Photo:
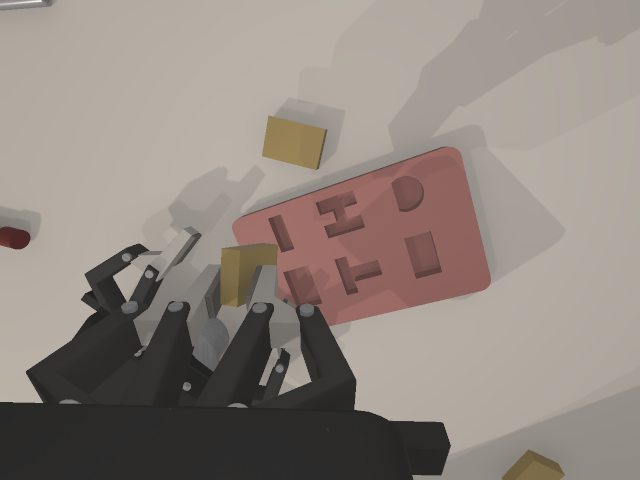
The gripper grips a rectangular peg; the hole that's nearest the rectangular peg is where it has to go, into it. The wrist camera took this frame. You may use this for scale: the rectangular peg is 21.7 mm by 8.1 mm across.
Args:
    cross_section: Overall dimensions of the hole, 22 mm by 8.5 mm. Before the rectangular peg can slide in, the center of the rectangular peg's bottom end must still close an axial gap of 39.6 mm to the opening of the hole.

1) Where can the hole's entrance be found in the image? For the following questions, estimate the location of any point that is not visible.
(281, 233)
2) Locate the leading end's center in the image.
(268, 266)
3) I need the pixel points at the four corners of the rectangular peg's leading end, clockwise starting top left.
(262, 242), (278, 244), (275, 290), (260, 287)
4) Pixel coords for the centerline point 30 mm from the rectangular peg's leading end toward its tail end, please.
(231, 277)
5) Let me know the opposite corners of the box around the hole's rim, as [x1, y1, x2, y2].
[267, 214, 294, 252]
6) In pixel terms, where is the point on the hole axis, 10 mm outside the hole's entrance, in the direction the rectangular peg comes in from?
(276, 238)
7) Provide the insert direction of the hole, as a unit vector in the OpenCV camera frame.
[0.15, -0.29, 0.94]
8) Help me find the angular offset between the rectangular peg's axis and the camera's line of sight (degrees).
29 degrees
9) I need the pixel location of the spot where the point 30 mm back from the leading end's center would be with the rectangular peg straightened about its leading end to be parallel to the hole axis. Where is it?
(244, 295)
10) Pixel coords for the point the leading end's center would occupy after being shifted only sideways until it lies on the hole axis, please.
(258, 257)
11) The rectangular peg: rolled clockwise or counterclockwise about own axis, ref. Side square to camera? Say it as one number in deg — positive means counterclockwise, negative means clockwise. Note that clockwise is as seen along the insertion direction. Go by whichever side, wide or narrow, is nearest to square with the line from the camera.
-21
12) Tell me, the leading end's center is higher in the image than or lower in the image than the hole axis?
Lower
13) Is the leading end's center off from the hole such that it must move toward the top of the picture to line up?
Yes
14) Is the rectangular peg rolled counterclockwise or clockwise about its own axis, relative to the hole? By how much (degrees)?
Clockwise, 21 degrees
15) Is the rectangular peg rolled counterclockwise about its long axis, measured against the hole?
No
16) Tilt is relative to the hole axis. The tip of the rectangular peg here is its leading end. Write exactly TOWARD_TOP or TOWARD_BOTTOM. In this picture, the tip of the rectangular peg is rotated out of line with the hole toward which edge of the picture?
TOWARD_BOTTOM
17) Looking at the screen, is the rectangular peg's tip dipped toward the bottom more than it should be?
Yes
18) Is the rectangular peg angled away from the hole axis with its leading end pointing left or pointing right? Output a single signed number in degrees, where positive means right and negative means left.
10
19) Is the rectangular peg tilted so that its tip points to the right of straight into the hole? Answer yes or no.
yes
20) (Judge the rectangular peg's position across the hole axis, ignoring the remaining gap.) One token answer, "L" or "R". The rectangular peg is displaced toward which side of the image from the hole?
R
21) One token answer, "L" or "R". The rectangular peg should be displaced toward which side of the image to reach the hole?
L
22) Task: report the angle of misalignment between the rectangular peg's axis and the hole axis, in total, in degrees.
17 degrees
